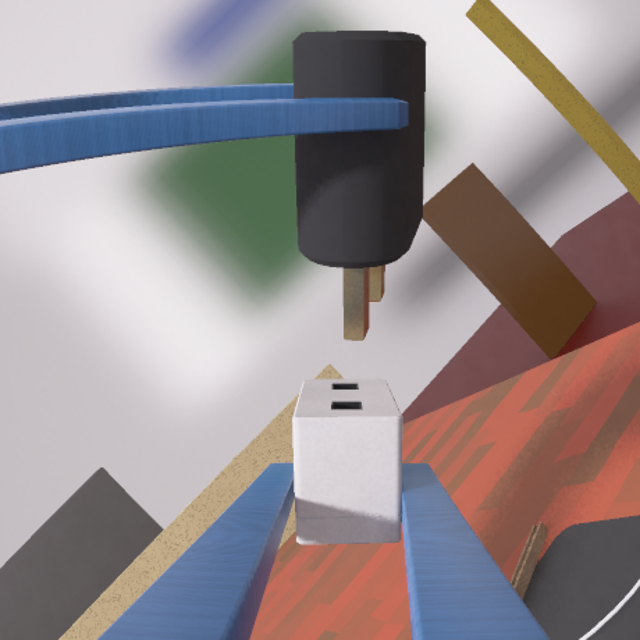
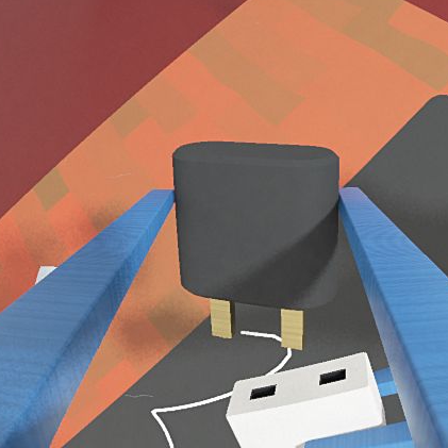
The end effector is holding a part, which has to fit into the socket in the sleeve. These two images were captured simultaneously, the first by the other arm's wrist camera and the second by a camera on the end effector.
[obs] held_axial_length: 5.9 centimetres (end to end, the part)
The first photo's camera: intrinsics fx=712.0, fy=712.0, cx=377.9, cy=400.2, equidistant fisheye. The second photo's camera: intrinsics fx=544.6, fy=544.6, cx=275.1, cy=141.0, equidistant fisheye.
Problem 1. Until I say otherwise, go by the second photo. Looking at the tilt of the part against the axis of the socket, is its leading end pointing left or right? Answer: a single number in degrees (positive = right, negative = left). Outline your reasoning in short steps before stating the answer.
Leading end at (258, 340)
50 mm back along its center line: (254, 181)
If it were straight, that would be at (199, 188)
The difference has a component of 53.0 px right
At about 3.66 px/mm, that's 53.0 / 3.66 = 14.5 mm
Its back end leans asin(14.5 / 50) = 17° that way, so its leading end points left
Final answer: -17

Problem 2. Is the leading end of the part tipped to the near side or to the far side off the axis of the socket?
far side

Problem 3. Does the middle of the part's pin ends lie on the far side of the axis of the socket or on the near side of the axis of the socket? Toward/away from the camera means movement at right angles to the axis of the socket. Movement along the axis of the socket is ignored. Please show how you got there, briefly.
The second photo: leading end at (258, 340), socket at (297, 384)
The first photo: leading end at (366, 315), socket at (345, 395)
Let g be the gap along the axis, d the offset away from the second photo's camera, and s the offset to the right in the second photo
s ≈ -6.0 mm
In the second photo it looks 16.8 mm out along the axis: 0.84 g + 0.55 d + 0.01 s = 16.8
In the first photo it looks 4.4 mm across the axis (right is positive): 0.96 d + 0.29 s = 4.4
Solving: g = 15.9 mm, d = 6.4 mm
Final answer: far side

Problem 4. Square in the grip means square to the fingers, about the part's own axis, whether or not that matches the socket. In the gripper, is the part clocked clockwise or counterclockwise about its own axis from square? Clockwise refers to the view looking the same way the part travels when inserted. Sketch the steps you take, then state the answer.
Across its leading end, its midline runs from (214, 333) to (304, 347)
Square in the fingers, that would run from (211, 340) to (305, 340)
So it's rolled about 17° clockwise
Final answer: clockwise

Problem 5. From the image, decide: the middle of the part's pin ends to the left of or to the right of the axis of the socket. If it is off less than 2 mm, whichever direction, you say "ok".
left

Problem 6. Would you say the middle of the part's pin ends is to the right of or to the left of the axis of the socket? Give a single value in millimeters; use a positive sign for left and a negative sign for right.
6.0

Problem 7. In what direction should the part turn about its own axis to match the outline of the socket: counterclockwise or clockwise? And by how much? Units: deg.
counterclockwise, 12°

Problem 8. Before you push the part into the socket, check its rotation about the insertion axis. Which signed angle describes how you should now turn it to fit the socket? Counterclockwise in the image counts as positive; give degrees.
+12°
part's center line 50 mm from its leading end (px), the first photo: (365, 77)
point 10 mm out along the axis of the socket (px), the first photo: (345, 346)
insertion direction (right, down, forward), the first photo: [0.00, 0.98, 0.18]
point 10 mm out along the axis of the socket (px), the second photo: (287, 359)
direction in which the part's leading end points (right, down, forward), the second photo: [0.01, 0.98, 0.19]
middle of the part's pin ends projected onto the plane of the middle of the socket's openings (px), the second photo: (275, 381)
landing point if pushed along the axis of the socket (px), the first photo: (366, 388)

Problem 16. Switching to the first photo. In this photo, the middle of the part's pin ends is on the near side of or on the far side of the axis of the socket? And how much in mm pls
far side, 7.7 mm
